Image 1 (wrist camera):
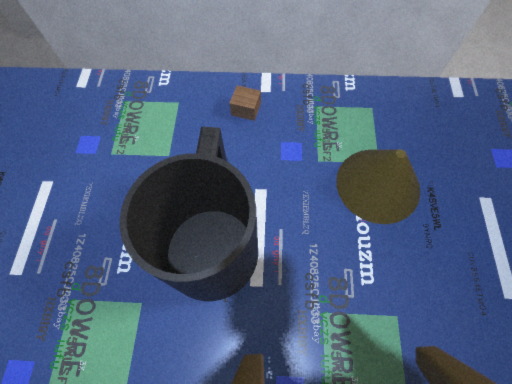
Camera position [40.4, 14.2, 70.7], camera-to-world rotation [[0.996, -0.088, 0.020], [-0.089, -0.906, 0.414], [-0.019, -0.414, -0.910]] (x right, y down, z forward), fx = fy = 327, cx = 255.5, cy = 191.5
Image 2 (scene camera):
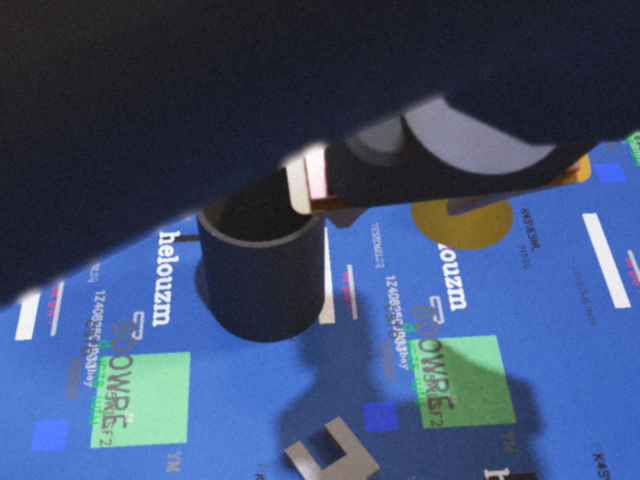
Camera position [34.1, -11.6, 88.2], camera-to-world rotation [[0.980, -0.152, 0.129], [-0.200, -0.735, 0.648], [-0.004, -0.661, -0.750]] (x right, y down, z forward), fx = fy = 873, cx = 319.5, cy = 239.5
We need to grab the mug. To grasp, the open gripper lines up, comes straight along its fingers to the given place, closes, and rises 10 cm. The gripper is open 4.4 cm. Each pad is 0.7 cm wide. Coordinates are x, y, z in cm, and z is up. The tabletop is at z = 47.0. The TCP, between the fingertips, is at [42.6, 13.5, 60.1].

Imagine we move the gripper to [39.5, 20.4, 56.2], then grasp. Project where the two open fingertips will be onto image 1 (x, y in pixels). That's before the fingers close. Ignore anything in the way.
[186, 204] and [277, 200]

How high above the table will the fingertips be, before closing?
9.2 cm

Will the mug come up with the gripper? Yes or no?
No
